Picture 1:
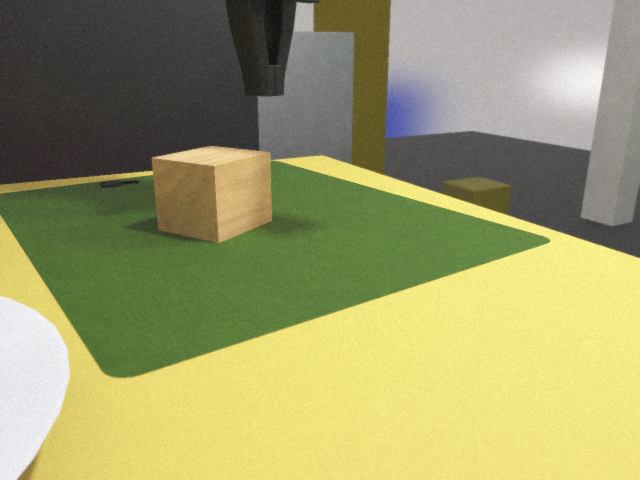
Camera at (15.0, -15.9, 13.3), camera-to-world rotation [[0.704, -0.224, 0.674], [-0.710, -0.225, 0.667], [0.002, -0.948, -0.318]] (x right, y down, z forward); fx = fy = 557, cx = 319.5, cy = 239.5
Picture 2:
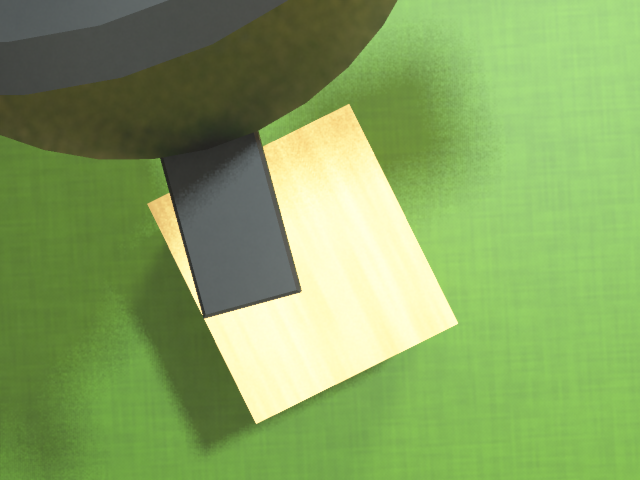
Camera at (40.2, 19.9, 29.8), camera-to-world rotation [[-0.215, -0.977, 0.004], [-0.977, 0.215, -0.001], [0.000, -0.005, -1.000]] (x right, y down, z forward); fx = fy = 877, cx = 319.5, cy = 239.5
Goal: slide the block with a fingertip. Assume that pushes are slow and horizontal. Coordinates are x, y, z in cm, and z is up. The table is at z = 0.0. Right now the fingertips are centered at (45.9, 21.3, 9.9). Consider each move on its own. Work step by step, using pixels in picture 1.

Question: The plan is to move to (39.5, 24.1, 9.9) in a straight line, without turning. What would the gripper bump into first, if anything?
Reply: Path of the gripper's tip: (264, 95) to (180, 97)
Height above the table: 9.9 cm to 9.9 cm
Nothing is in the way.
Answer: Nothing

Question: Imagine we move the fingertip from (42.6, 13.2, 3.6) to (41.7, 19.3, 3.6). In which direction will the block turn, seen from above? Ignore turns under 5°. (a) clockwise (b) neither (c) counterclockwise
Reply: Center of mass: (214, 190)
Path: (303, 190) to (242, 179)
Looking along the push, its line passes 1.7 cm right of the center of mass.
Pushing on the right turns it counterclockwise.
Answer: c

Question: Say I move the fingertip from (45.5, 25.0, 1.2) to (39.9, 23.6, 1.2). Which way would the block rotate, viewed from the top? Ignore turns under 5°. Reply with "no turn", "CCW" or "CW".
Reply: Center of mass: (214, 190)
Path: (238, 189) to (195, 203)
Looking along the push, its line passes 3.0 cm right of the center of mass.
Pushing on the right turns it counterclockwise.
Answer: CCW
